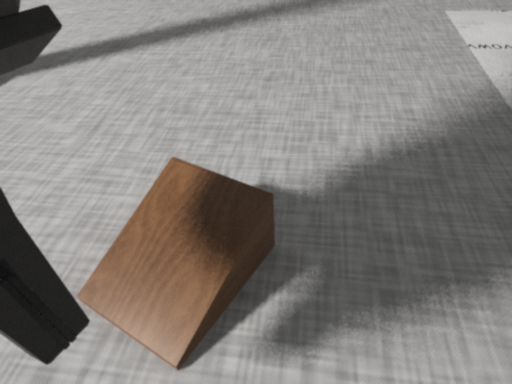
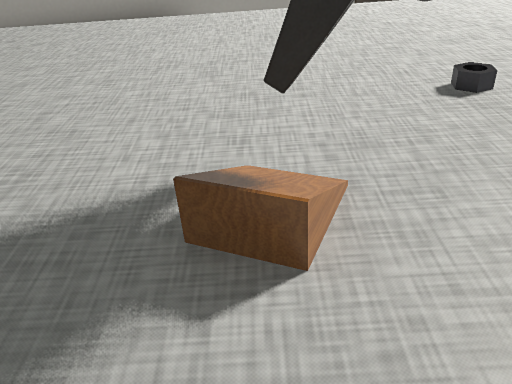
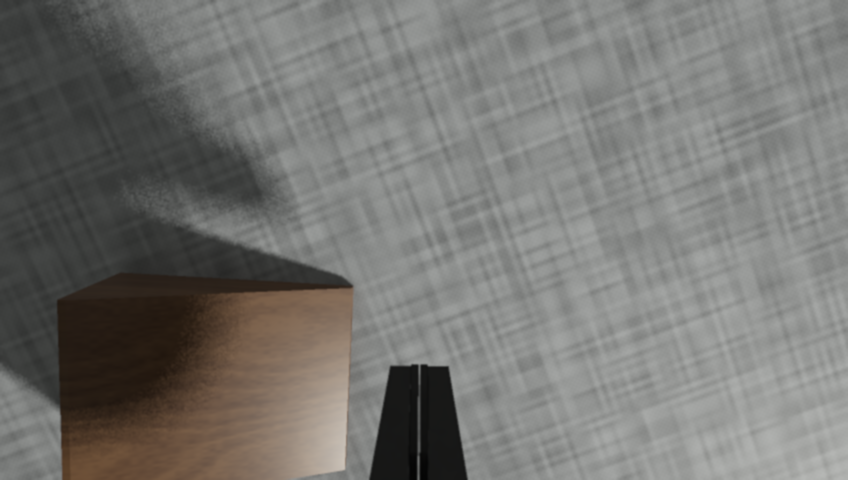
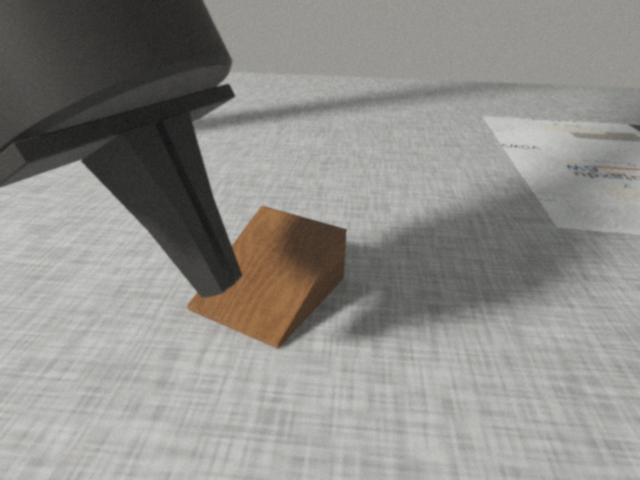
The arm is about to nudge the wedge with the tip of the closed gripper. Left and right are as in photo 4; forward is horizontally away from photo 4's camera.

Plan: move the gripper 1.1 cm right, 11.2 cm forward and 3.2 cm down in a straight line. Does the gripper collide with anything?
Yes.
